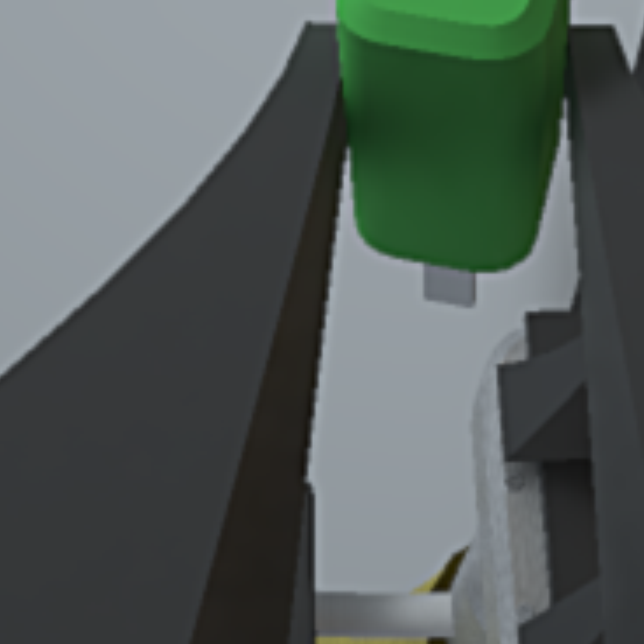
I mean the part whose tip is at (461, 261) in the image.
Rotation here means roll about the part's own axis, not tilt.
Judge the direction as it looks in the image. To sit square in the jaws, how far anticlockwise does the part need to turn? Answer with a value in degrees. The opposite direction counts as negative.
11.9
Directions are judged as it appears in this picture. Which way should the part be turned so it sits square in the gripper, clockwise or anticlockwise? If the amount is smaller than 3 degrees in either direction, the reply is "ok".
Anticlockwise
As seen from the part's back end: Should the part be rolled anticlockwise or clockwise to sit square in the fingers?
Anticlockwise
